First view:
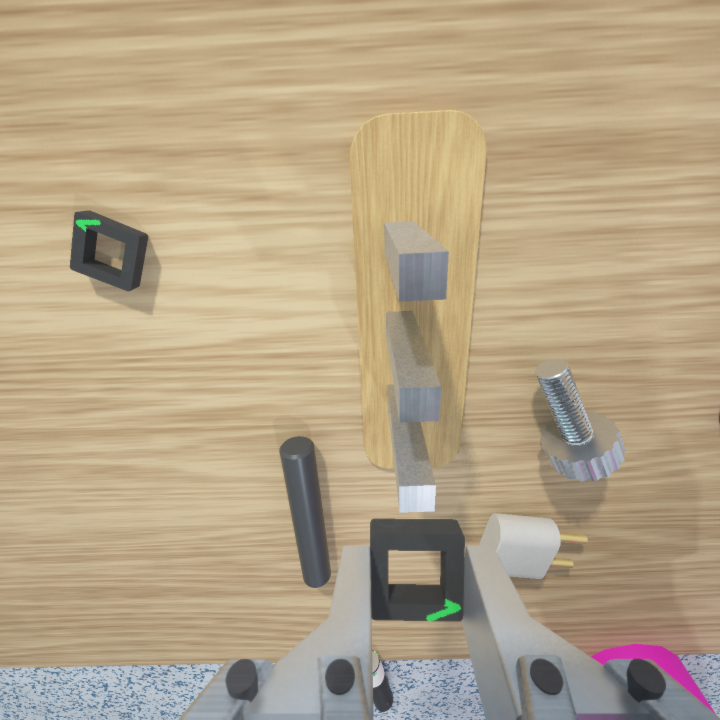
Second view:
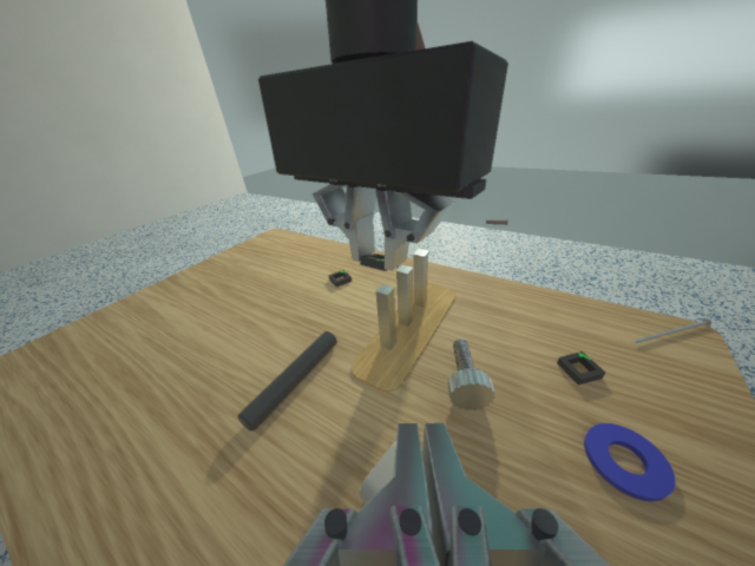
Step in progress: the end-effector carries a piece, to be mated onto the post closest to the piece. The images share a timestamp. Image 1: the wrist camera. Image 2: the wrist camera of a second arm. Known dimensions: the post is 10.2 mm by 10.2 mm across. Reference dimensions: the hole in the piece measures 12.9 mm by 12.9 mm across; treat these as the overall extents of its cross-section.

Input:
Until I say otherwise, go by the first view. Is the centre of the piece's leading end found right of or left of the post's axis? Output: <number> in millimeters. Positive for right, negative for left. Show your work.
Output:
Leading end at (413, 559), post at (417, 499)
Gap along the axis ≈ 19.0 mm
Pushed straight on, it lands at (405, 498)
Its miss has a component of 11.6 px left
Scale that way ≈ 3.49 px/mm
Offset = 11.6 / 3.49 = 3.3 mm
Answer: -3.3

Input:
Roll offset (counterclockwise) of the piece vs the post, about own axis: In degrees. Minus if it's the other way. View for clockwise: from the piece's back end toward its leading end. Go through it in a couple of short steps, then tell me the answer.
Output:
Across its leading end, its midline runs from (370, 558) to (457, 559)
Matched to the post, that would run from (370, 560) to (457, 558)
So it's rolled about 2° clockwise
Answer: -2

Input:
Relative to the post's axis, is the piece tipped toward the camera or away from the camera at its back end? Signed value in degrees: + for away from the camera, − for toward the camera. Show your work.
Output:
If it were straight, the piece would be seen about 55° from end-on
It's seen about 34° from end-on
Its back end leans 55 - 34 = 21° toward the camera, so its leading end points away from the camera
Answer: -21
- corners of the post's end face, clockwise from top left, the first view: (399, 486), (435, 485), (434, 511), (399, 512)
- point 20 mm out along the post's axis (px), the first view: (428, 563)
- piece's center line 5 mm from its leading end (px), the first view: (416, 573)
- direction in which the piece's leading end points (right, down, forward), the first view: [0.03, -0.10, 0.99]
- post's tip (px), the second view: (385, 289)
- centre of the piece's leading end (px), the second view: (379, 266)
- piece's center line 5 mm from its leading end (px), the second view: (380, 259)
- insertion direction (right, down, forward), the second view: [0.07, 0.83, 0.55]
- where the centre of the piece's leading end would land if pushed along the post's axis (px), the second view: (381, 288)
